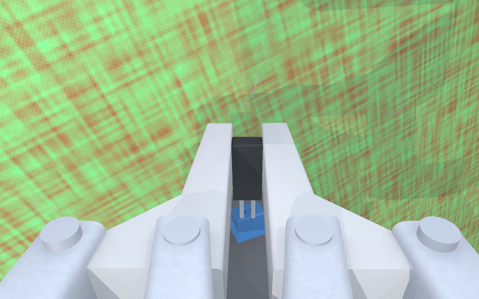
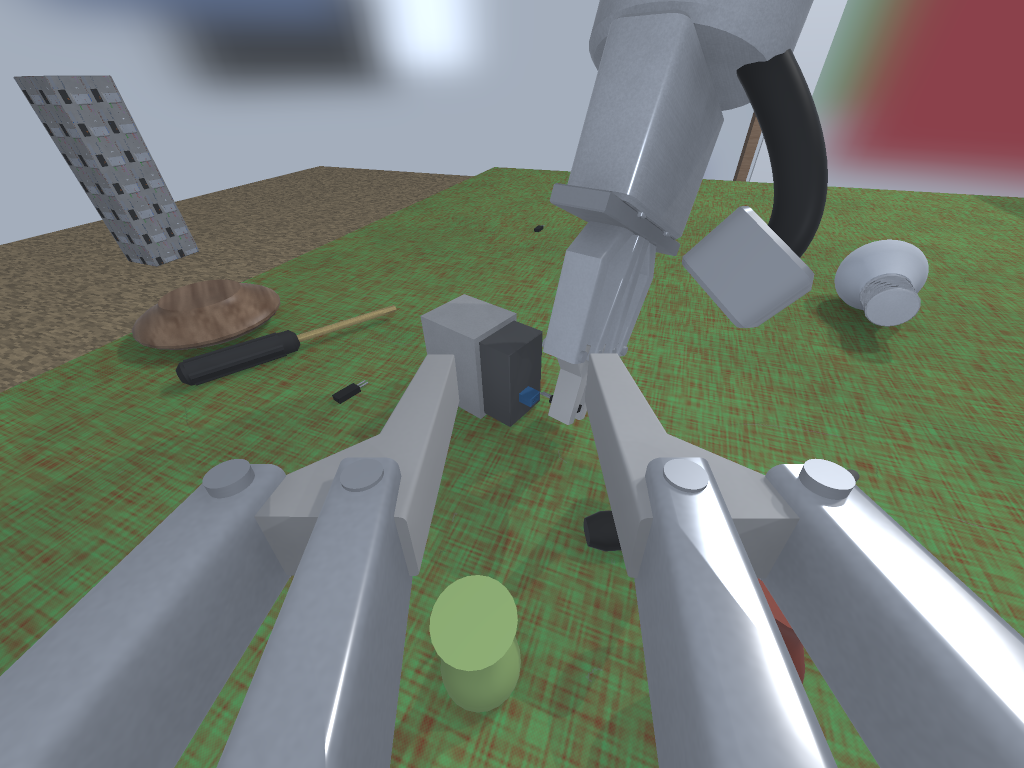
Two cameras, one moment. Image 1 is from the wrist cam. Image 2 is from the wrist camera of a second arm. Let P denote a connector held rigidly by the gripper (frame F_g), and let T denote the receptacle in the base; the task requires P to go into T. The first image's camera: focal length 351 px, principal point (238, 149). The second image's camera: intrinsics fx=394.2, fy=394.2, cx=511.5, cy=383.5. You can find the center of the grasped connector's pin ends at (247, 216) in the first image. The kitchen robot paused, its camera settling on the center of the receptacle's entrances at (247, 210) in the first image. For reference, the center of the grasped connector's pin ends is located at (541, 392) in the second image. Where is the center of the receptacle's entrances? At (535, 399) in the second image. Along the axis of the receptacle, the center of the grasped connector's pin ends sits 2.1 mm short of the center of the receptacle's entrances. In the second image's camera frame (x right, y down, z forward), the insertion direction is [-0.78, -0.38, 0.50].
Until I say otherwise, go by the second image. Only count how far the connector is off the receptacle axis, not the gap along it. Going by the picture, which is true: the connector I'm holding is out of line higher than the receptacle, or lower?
higher

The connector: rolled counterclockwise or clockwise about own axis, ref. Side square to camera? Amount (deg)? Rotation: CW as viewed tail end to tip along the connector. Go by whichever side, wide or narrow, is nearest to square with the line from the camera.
Can't tell exactly from this view: probably between 6 degrees counterclockwise and 68 degrees counterclockwise. A closer look or another angle would help.

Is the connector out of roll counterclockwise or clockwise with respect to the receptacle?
clockwise

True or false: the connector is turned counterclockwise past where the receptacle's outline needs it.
False

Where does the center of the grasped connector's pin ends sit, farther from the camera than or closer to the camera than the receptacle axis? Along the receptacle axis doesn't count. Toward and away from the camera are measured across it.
closer

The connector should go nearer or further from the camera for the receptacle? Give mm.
Further, 2 mm.
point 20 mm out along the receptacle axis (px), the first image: (247, 138)
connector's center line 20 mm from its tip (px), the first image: (247, 141)
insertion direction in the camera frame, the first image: [0.02, 0.84, 0.53]
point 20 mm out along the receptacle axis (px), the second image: (570, 416)
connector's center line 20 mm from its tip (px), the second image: (577, 409)
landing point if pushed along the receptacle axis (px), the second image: (538, 390)
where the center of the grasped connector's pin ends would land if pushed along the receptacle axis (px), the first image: (247, 223)

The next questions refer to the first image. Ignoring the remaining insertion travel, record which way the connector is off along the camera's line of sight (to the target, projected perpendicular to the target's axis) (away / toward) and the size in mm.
Toward, 5 mm

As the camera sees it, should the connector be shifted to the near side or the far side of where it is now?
the far side
